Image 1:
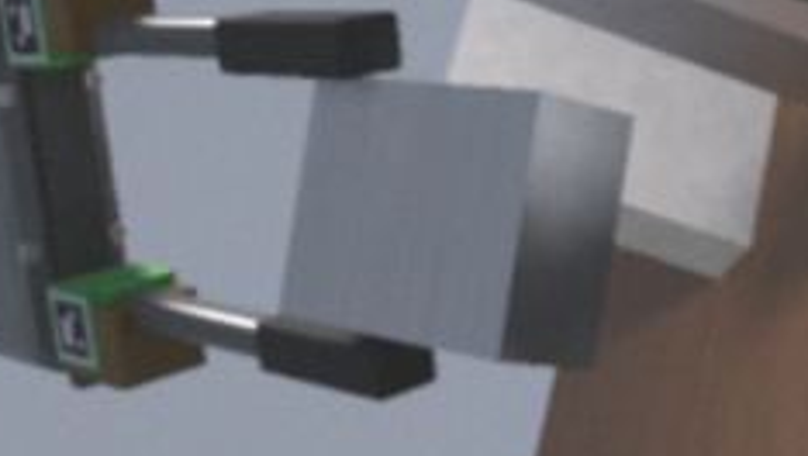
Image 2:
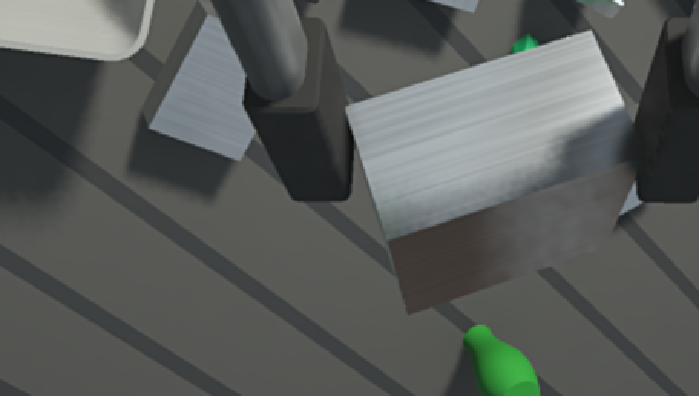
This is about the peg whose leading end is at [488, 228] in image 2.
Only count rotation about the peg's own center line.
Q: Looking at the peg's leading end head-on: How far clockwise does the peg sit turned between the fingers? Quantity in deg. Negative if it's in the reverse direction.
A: 20
